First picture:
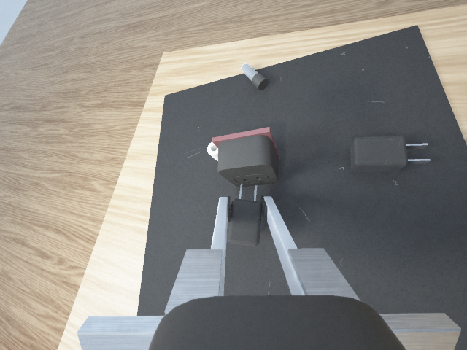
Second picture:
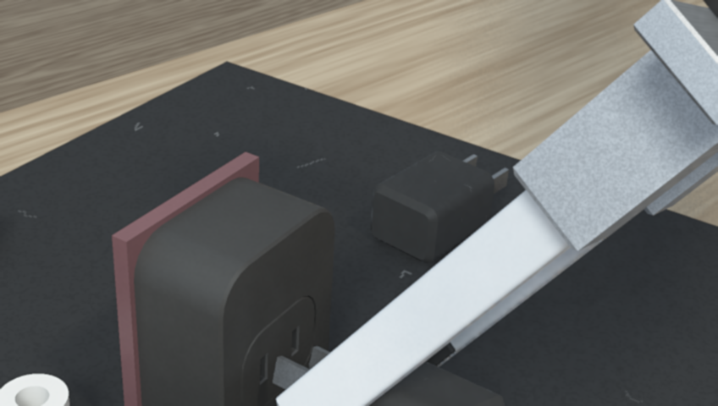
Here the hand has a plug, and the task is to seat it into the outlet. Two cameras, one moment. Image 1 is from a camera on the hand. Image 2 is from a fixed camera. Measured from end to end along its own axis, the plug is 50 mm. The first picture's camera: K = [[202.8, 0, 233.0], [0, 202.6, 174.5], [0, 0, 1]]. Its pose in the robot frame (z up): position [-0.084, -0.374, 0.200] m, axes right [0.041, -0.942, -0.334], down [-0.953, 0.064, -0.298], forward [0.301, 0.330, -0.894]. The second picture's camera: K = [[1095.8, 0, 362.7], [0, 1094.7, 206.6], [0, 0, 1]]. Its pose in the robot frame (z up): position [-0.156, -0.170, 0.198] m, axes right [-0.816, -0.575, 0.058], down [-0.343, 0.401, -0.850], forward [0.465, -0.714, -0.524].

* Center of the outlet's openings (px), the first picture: [251, 179]
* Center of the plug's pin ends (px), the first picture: [248, 185]
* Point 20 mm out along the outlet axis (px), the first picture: [252, 201]
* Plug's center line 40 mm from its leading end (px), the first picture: [243, 231]
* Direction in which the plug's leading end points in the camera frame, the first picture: [0.13, -0.92, 0.36]
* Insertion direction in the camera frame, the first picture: [-0.01, -0.95, 0.32]
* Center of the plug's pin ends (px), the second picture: [294, 363]
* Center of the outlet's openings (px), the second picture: [279, 354]
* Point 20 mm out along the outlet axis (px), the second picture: [351, 387]
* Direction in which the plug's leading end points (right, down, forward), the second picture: [-0.78, -0.29, 0.55]
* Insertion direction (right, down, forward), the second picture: [-0.85, -0.32, 0.43]
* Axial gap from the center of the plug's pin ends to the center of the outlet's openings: 5.8 mm
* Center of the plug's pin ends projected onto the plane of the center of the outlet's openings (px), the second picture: [273, 354]
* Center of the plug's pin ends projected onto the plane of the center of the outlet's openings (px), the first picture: [248, 179]

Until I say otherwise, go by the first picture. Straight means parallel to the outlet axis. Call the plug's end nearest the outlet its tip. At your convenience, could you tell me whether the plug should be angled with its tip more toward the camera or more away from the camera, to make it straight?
Toward

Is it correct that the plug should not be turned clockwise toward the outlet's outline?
Yes

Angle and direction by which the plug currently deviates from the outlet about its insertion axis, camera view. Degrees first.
19° clockwise

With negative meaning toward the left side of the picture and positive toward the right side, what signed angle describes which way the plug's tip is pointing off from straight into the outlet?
+8°

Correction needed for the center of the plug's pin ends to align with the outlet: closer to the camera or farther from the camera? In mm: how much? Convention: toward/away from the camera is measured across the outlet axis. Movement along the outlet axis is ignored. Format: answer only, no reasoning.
Farther, 1.2 mm

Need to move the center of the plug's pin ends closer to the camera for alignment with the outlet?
No

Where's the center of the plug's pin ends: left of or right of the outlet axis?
Left
